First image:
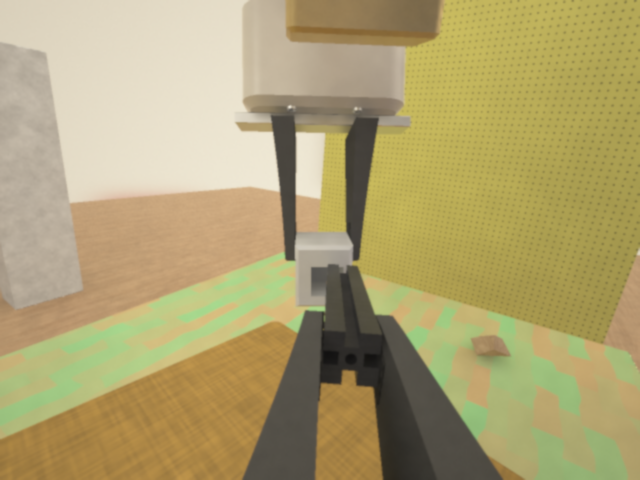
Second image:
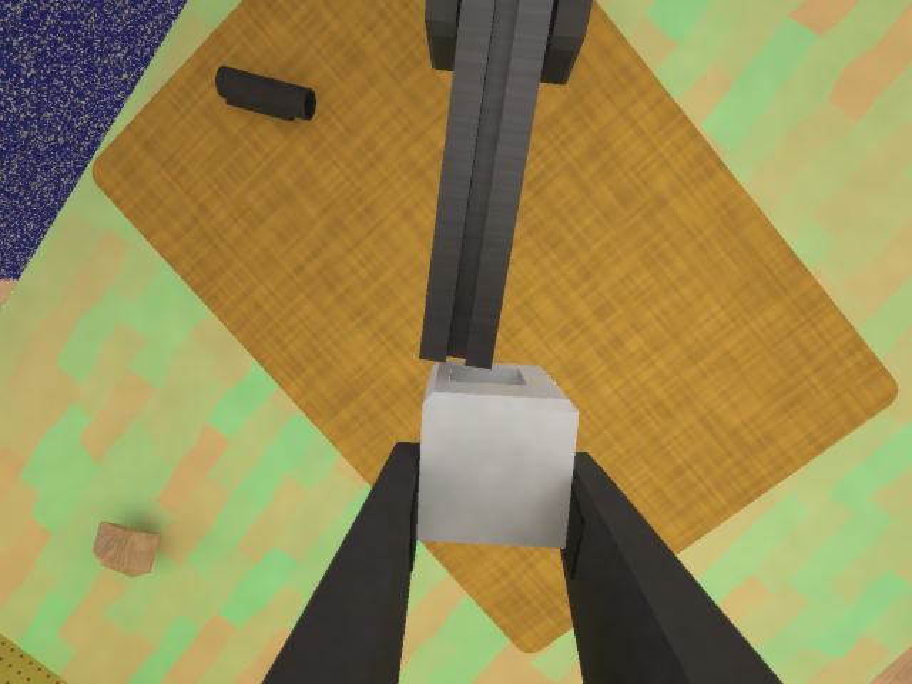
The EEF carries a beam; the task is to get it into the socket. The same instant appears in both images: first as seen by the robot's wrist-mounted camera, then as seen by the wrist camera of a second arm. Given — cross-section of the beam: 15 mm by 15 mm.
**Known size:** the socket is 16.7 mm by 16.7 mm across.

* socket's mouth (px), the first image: (326, 281)
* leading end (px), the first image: (341, 279)
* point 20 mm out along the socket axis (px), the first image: (329, 299)
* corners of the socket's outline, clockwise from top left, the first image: (311, 266), (343, 266), (342, 296), (310, 296)
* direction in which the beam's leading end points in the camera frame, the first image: [0.04, -0.15, 0.99]
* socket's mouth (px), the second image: (486, 374)
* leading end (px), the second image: (457, 353)
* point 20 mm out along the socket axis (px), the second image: (492, 287)
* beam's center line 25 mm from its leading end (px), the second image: (474, 238)
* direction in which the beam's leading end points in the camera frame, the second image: [-0.14, 0.95, 0.28]
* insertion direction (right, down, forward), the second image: [-0.05, 0.99, 0.16]
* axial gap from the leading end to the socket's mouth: 5.3 mm
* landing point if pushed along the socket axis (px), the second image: (456, 376)
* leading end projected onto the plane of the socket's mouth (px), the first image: (340, 275)

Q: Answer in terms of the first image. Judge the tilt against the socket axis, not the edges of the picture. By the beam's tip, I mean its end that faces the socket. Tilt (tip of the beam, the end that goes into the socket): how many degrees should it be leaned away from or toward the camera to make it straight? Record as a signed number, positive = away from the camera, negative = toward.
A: -8°

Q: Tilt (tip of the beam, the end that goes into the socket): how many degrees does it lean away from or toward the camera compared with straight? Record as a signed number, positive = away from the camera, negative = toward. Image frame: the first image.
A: 8°

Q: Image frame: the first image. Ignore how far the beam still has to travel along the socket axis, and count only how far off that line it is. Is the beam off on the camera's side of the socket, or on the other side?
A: the camera's side

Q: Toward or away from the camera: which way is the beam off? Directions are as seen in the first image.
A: Toward the camera

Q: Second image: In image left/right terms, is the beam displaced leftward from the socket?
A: Yes

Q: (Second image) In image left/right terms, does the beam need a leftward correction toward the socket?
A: No
